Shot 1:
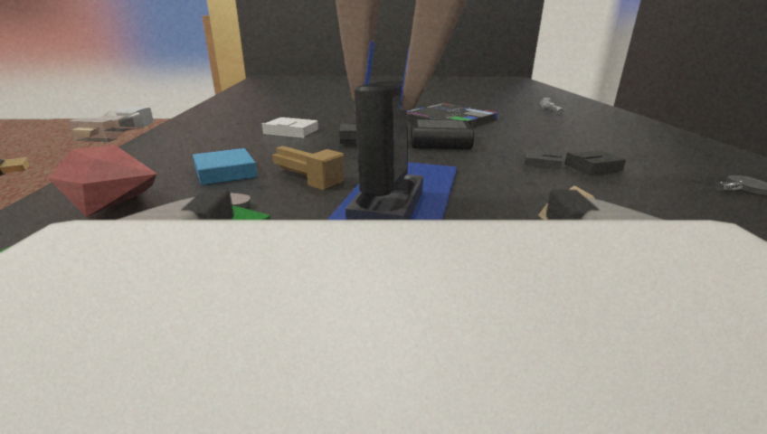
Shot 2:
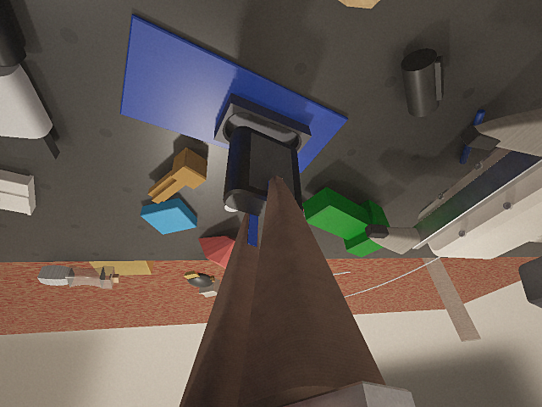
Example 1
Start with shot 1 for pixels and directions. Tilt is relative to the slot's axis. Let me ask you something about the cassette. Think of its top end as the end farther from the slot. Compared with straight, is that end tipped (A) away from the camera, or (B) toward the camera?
A
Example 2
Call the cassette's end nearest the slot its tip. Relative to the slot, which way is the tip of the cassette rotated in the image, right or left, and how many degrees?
Right, 2 degrees
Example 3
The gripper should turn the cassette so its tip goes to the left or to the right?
So the tip goes to the left.
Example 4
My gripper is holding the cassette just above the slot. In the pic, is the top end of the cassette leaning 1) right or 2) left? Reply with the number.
2
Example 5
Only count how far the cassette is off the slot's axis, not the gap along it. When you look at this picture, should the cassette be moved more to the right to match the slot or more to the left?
right
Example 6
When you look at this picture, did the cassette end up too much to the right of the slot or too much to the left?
left
